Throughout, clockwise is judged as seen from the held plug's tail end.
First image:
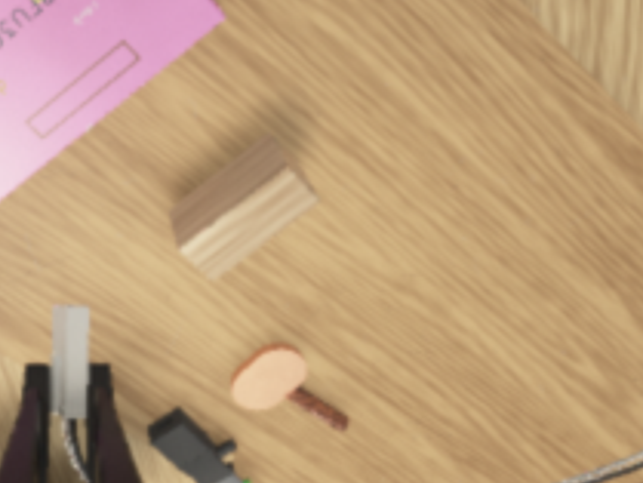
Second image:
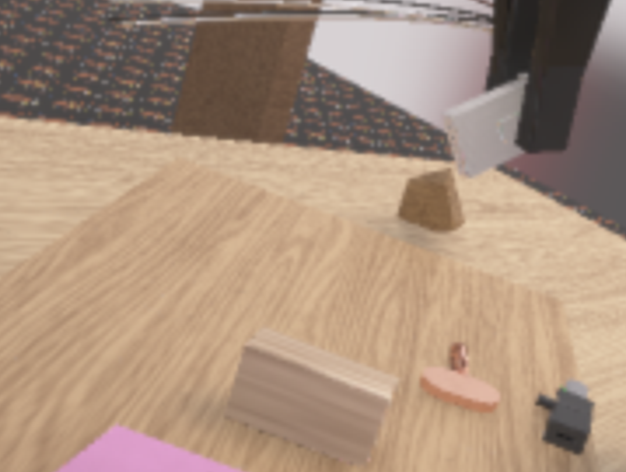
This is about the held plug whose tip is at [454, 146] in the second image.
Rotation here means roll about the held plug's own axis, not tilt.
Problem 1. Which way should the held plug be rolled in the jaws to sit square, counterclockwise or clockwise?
Counterclockwise
